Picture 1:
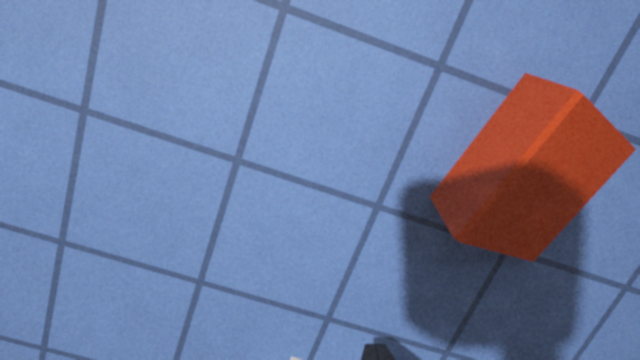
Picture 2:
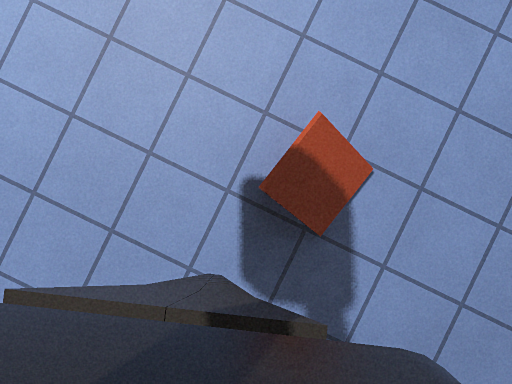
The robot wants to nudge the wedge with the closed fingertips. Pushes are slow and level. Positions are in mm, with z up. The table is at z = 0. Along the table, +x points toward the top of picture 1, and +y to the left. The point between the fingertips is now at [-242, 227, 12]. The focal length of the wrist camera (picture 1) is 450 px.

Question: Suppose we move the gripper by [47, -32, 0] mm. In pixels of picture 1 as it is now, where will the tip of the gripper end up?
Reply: [497, 218]

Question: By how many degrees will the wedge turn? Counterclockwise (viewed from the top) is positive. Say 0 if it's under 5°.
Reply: 0
